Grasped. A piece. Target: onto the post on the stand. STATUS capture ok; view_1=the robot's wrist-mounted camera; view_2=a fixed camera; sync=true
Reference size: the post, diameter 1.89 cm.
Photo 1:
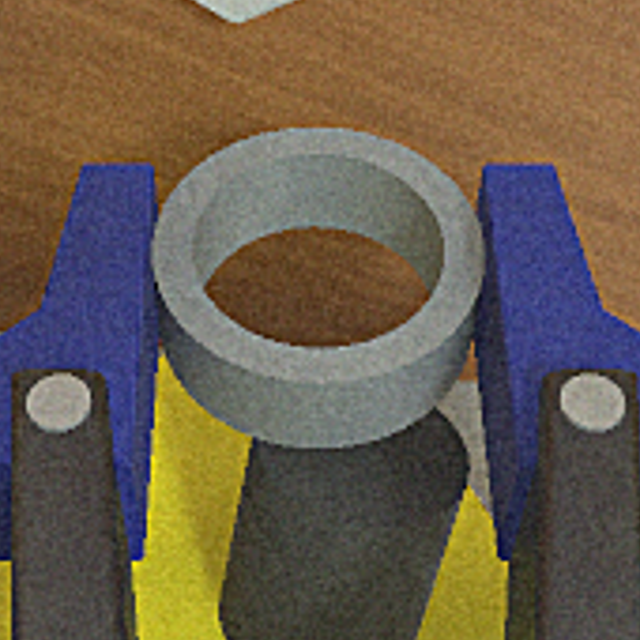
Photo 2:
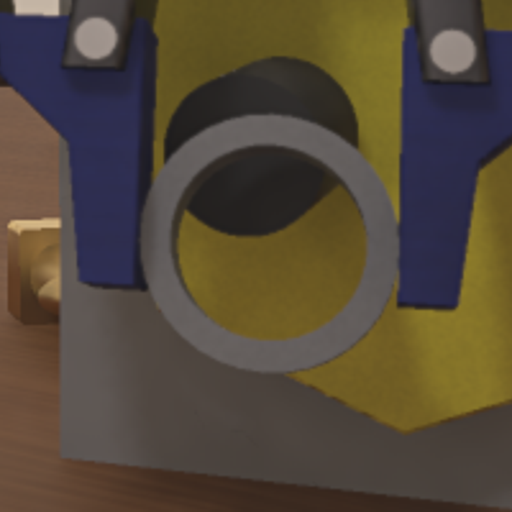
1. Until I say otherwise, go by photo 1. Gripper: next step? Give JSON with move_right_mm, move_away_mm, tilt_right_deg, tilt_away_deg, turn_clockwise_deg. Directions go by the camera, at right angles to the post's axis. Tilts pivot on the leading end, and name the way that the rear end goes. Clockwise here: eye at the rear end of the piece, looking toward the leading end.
{"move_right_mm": 6.5, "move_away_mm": -8.1, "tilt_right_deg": 6, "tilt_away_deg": 16, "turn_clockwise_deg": 0}

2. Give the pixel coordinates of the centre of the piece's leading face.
[316, 316]

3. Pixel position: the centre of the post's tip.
[361, 446]

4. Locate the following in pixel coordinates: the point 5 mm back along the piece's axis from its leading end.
[317, 281]

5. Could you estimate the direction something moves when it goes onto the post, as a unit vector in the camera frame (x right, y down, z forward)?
[-0.16, 0.80, 0.58]

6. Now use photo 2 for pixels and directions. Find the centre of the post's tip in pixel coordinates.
[242, 156]

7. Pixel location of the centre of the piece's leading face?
[272, 247]

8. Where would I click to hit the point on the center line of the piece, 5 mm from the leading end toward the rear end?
[269, 244]

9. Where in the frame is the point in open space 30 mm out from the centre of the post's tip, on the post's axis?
[177, 196]

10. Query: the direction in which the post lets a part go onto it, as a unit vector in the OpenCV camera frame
[0.39, -0.02, 0.92]

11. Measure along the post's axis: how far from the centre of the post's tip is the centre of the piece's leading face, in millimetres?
6.3 mm

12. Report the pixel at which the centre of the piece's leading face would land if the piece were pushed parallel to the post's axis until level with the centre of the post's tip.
[283, 238]

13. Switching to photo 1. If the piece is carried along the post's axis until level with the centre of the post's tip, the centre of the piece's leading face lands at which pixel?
[304, 370]

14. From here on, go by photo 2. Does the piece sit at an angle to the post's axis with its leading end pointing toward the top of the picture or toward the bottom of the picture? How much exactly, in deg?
Down, 15 degrees

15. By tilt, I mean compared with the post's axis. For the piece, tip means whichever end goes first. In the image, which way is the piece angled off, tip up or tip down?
Tip down
